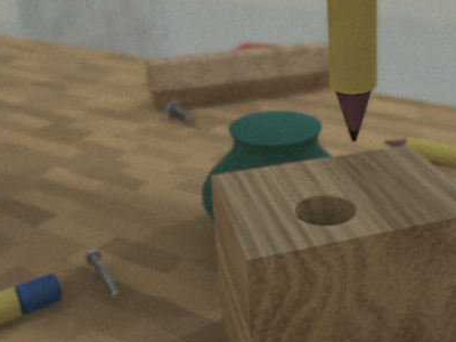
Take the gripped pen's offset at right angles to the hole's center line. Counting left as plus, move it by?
6 mm
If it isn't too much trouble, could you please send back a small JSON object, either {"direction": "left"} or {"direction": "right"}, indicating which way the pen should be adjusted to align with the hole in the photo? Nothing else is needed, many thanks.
{"direction": "left"}
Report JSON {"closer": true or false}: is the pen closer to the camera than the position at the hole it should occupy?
{"closer": true}
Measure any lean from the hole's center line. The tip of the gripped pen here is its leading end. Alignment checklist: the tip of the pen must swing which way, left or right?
left
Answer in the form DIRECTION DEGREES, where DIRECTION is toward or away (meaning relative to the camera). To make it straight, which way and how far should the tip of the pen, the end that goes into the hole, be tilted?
toward 5
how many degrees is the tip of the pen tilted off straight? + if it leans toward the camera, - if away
-5°
